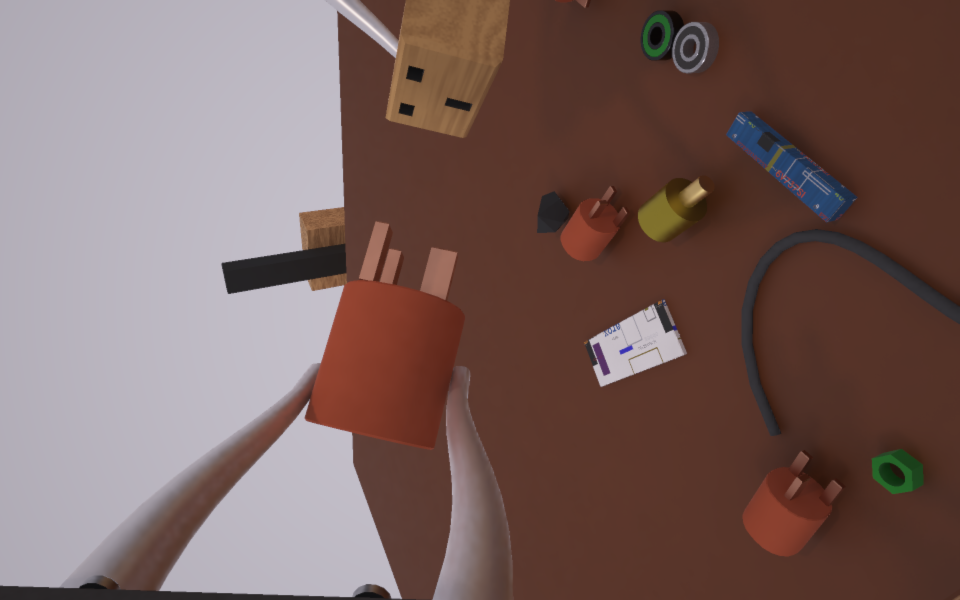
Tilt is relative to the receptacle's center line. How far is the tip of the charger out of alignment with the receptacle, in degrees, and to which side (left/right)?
7 degrees, right
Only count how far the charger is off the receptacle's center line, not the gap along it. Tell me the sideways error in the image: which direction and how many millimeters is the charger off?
Right, 1.5 mm
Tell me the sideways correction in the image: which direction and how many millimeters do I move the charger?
Left, 1.5 mm
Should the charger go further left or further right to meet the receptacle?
left
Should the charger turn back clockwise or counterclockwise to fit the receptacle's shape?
clockwise
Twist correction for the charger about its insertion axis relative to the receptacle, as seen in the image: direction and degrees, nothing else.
clockwise 16°
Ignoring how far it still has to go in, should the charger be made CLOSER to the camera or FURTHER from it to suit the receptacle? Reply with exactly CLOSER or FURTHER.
FURTHER
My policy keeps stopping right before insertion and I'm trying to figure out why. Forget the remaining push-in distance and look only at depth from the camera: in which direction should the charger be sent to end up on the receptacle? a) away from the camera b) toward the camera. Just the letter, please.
a
